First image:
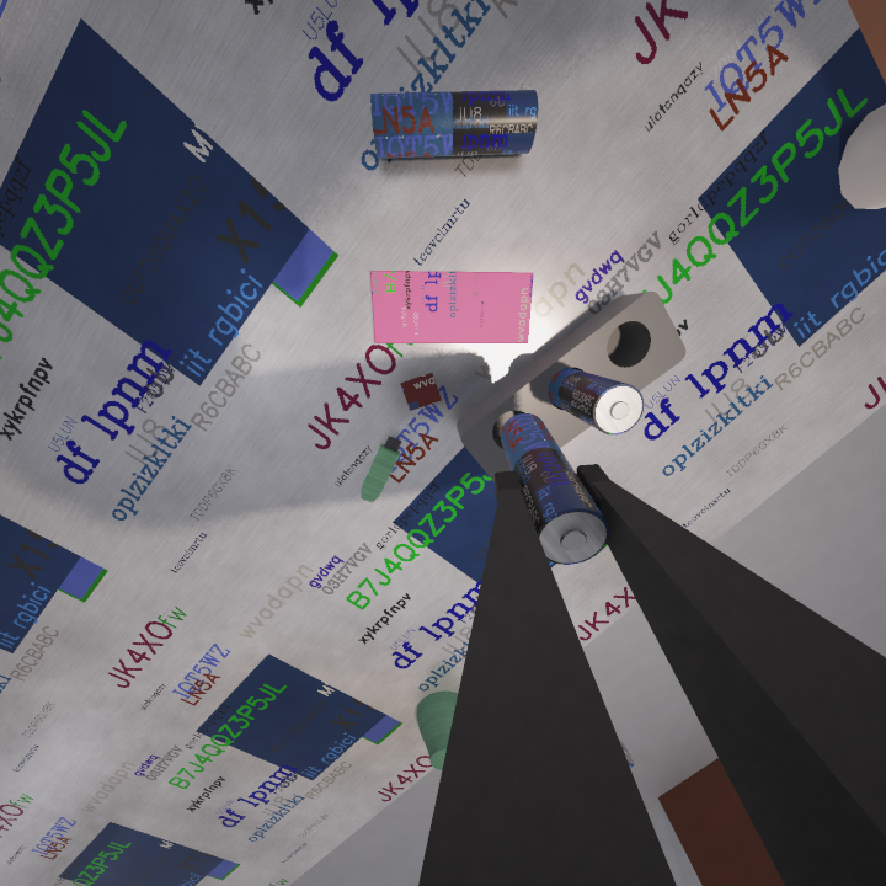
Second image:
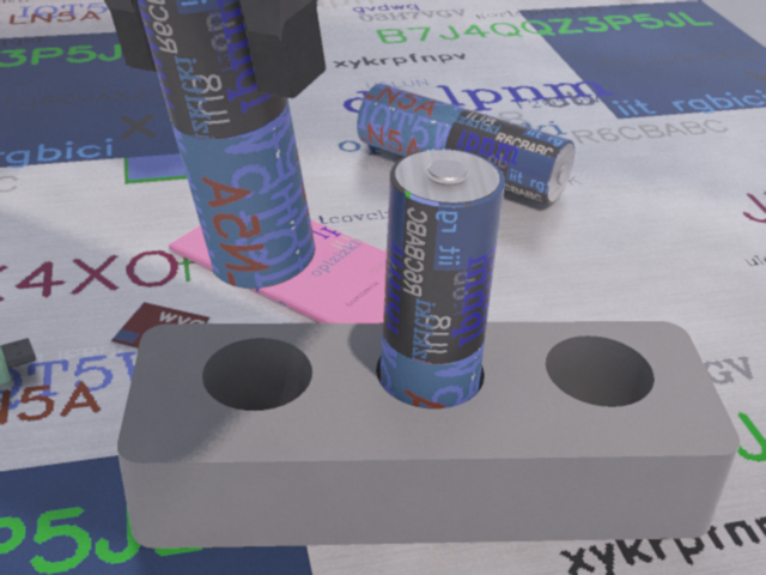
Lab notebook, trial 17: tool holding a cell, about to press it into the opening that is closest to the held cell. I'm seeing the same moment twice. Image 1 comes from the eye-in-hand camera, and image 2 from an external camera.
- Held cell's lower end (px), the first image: [522, 433]
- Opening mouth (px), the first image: [513, 431]
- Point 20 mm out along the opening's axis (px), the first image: [524, 443]
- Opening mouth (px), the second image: [257, 372]
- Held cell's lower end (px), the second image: [263, 255]
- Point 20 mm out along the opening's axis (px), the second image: [253, 296]
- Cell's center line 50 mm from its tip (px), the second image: [209, 20]
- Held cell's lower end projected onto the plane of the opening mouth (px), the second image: [268, 352]
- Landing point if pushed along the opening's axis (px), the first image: [509, 419]

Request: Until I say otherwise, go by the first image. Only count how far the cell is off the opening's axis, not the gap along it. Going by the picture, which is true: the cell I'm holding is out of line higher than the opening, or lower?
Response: higher

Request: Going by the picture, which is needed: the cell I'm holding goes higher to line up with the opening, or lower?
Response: lower

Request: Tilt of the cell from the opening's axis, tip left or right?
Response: Right

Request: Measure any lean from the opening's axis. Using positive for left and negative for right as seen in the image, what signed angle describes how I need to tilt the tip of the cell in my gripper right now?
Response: 4°

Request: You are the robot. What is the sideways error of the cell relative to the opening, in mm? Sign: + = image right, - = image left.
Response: -2.6 mm

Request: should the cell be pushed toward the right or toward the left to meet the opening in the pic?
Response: toward the right

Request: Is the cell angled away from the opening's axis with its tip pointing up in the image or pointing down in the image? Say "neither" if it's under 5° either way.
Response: Up
